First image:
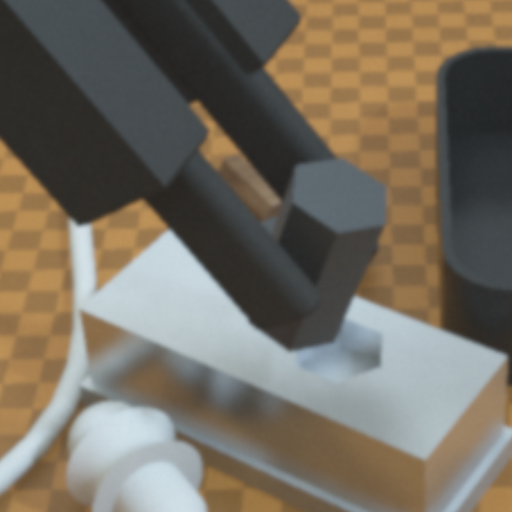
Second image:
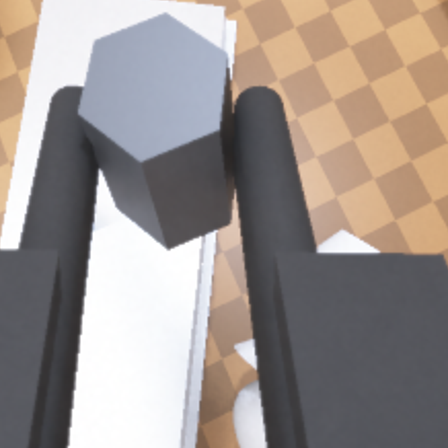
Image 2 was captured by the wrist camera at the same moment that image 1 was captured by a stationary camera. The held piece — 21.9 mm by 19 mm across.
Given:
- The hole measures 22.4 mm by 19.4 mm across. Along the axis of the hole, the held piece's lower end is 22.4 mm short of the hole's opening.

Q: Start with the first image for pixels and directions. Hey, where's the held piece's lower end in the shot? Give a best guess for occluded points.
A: [293, 313]

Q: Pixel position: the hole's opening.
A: [339, 349]

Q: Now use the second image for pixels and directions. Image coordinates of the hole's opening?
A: [103, 169]

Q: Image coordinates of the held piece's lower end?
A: [177, 182]

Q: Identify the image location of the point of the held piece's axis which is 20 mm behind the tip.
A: [165, 133]

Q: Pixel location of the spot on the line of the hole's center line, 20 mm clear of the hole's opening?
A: [86, 164]

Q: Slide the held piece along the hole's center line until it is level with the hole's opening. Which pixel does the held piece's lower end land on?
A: [185, 185]

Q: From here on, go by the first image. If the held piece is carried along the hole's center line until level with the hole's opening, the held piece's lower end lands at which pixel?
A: [297, 389]

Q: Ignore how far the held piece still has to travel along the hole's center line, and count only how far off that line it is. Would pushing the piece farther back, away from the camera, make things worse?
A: No

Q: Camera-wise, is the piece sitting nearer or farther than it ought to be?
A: nearer

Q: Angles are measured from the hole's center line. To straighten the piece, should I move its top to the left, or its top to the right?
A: Top to the left

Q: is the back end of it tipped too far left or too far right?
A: right

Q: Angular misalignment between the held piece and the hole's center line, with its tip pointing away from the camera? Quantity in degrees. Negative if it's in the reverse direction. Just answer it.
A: +8

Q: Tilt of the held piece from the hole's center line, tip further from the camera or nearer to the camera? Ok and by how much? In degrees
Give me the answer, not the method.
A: 8 degrees further

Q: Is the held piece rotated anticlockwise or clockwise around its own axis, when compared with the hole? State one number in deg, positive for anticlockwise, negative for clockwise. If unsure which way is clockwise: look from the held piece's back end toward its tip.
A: 0

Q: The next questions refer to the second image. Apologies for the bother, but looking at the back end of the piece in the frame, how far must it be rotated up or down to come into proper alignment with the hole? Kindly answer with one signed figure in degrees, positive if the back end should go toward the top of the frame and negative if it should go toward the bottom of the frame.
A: -19°

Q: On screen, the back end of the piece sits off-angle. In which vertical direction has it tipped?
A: Up
